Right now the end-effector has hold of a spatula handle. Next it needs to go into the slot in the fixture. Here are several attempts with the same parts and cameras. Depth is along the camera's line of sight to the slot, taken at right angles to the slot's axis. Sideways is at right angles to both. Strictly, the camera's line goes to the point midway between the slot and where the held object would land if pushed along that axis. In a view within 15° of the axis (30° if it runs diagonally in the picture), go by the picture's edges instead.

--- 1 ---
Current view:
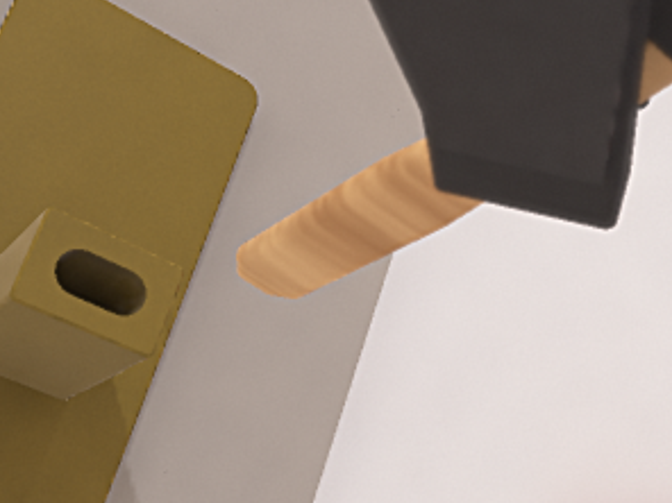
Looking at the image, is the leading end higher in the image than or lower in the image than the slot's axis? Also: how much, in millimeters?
lower, 2.8 mm
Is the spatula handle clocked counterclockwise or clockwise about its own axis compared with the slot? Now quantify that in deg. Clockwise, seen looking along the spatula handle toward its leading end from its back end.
clockwise, 6.9°
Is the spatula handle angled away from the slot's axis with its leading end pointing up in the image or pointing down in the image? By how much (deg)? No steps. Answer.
0.0°
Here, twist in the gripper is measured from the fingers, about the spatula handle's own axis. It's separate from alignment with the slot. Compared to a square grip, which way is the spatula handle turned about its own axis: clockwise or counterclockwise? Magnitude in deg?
clockwise, 6.9°
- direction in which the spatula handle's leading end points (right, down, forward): [-0.58, 0.17, 0.80]

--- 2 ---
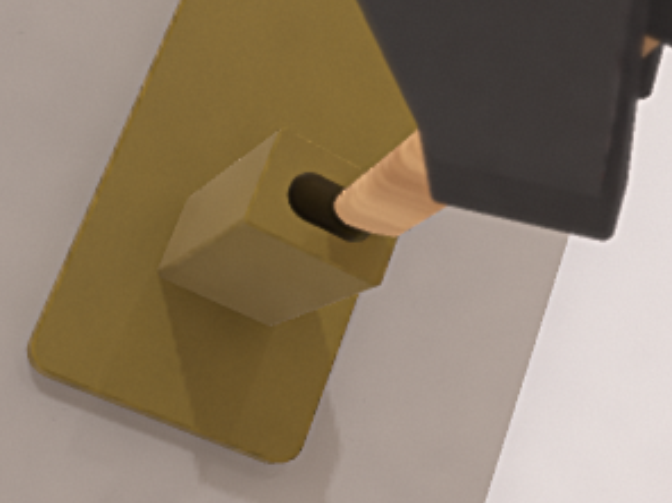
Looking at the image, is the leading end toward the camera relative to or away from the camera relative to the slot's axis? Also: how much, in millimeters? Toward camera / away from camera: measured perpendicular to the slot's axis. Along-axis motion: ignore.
away, 2.4 mm
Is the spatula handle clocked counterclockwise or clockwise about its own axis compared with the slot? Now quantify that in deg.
counterclockwise, 5.7°
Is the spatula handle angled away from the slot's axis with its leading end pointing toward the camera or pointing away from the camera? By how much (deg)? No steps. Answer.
away, 7.6°
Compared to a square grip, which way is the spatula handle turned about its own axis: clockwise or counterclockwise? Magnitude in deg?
counterclockwise, 5.0°
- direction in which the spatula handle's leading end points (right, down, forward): [-0.40, 0.09, 0.91]

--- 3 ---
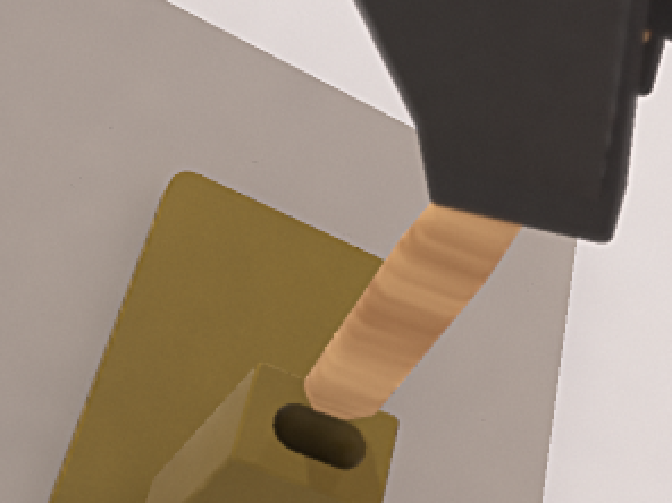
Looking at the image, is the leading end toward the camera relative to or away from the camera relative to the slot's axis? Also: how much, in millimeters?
away, 3.4 mm
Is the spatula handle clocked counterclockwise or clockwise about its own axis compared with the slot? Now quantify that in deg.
counterclockwise, 0.7°
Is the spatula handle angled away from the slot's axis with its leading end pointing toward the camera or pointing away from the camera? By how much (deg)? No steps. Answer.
away, 6.8°
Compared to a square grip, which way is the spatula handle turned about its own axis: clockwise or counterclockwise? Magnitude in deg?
counterclockwise, 2.5°
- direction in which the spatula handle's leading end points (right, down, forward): [-0.42, 0.40, 0.81]

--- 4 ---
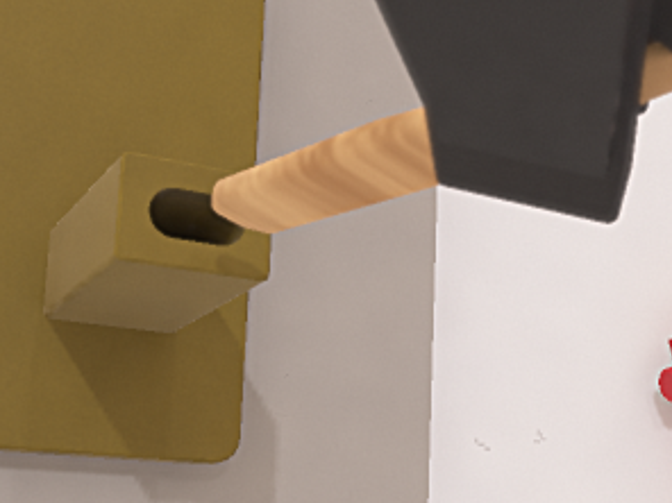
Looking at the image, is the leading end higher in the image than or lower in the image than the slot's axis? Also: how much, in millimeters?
lower, 1.0 mm
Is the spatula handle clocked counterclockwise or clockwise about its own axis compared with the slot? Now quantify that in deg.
clockwise, 17.0°
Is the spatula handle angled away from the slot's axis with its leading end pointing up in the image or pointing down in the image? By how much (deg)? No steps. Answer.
up, 4.5°
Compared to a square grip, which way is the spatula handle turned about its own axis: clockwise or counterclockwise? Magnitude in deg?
counterclockwise, 0.2°
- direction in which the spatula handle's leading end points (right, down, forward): [-0.64, 0.06, 0.77]

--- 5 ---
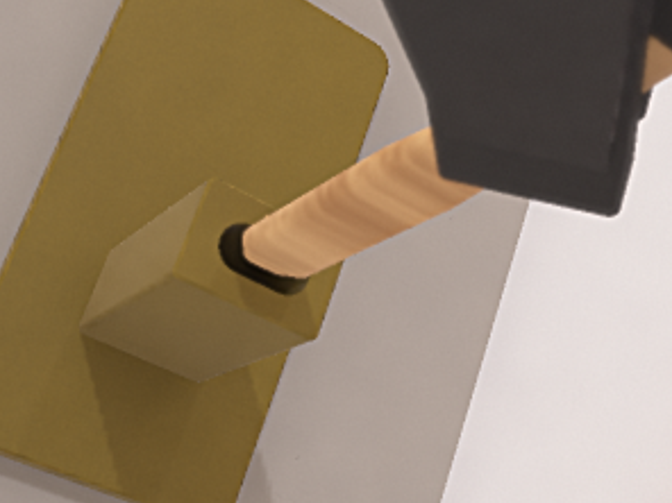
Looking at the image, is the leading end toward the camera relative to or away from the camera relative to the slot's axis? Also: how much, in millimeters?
0.0 mm
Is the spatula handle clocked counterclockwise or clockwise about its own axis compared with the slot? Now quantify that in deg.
0.0°
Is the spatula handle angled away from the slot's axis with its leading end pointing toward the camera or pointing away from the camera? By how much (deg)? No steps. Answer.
0.0°
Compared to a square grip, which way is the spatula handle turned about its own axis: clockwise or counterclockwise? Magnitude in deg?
0.0°
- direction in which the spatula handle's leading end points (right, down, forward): [-0.57, 0.14, 0.81]

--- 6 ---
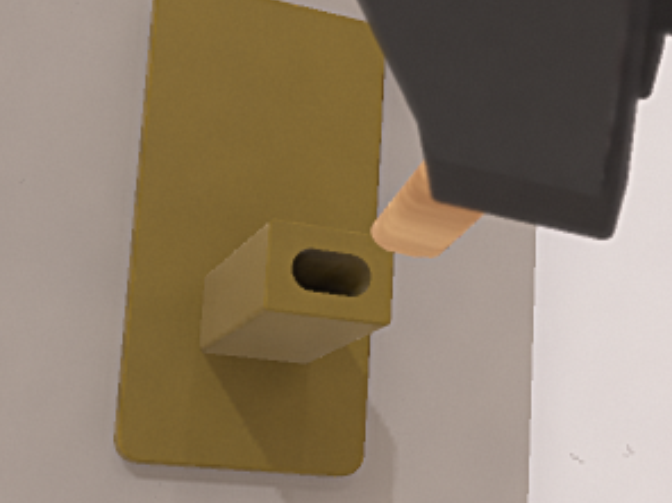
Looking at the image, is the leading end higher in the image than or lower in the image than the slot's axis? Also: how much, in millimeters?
lower, 2.0 mm
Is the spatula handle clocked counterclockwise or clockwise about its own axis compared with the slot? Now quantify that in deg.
clockwise, 8.0°
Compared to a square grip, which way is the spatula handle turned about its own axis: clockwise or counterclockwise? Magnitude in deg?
counterclockwise, 7.5°
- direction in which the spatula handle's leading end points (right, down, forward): [-0.32, 0.14, 0.94]

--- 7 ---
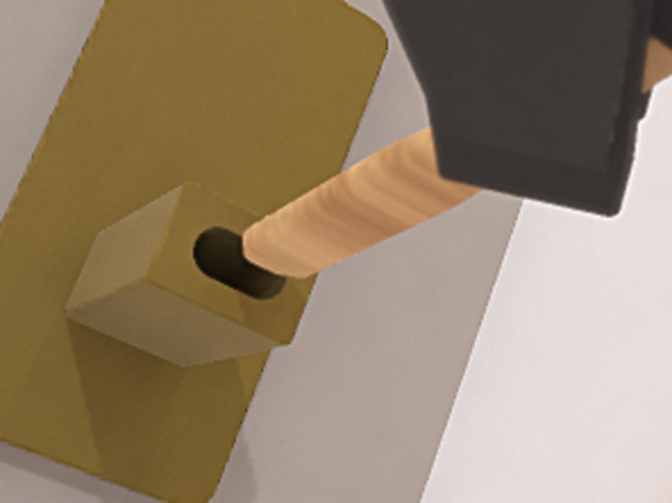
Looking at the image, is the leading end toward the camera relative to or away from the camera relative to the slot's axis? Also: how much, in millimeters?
away, 2.4 mm
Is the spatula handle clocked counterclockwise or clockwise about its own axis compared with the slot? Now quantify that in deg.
0.0°
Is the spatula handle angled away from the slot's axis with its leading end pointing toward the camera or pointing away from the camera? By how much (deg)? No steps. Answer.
toward, 3.0°
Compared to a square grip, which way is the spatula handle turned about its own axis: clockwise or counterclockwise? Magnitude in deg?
0.0°
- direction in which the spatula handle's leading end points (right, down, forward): [-0.57, 0.14, 0.81]
